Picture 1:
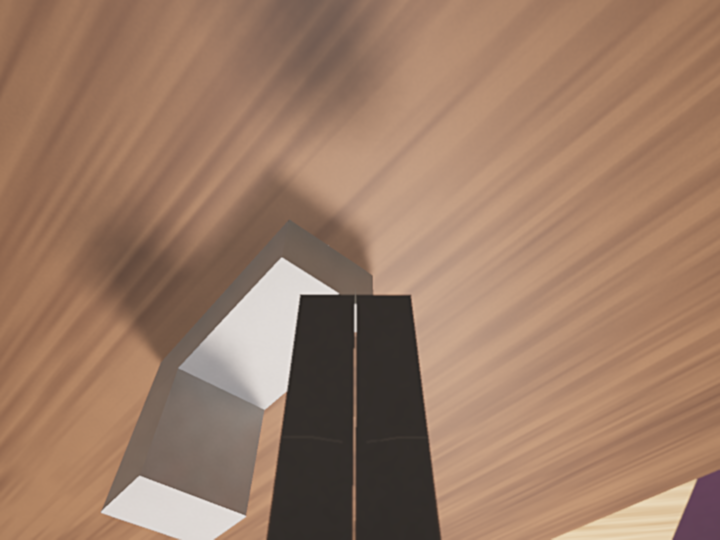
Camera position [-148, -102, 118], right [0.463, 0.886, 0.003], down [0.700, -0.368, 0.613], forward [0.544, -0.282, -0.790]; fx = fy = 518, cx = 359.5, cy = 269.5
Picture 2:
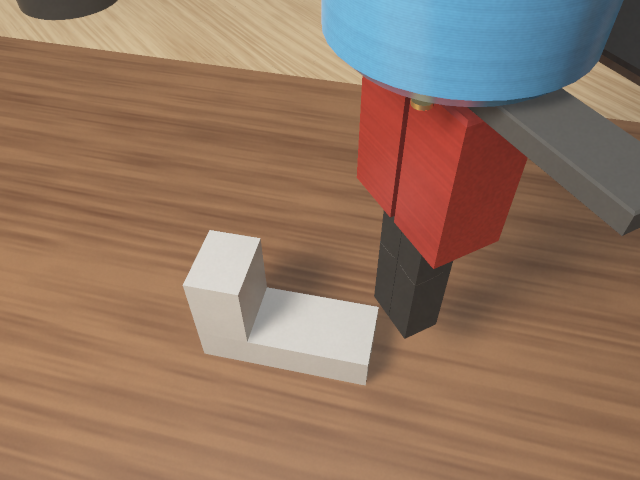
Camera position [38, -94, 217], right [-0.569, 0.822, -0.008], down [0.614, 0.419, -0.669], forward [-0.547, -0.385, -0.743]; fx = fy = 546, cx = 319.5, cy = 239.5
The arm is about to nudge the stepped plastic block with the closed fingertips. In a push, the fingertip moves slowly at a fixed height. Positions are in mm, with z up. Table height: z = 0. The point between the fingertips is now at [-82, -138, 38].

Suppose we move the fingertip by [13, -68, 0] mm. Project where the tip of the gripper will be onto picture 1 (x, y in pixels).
[148, 440]

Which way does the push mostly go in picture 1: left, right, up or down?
left

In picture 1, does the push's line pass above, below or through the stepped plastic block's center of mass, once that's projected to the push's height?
Above it

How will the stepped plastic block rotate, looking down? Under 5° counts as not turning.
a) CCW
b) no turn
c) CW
a

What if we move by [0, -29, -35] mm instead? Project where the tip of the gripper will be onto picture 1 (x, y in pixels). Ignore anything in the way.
[263, 268]

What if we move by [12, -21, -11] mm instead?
[302, 349]

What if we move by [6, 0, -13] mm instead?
[367, 297]

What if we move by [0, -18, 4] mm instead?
[279, 362]

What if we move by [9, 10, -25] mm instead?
[408, 261]

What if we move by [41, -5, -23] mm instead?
[406, 361]
